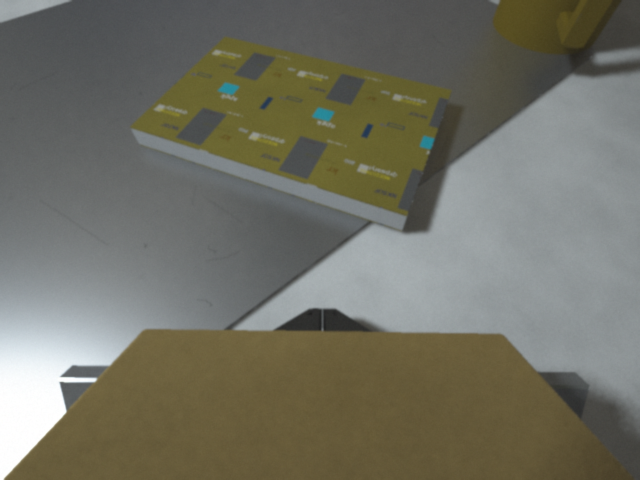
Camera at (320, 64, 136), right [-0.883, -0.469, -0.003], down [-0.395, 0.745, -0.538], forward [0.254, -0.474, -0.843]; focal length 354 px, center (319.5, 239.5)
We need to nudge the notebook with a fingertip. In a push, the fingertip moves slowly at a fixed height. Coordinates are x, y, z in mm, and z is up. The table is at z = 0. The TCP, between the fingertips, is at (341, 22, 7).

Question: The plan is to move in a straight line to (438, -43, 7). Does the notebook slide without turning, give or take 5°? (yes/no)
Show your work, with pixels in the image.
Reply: The push goes from (322, 317) to (219, 133).
In the image, it goes mostly up.
The center of mass is at (298, 117).
The push's line passes left of the center of mass.
Pushing up, left of the center of mass, turns it clockwise.
Answer: no
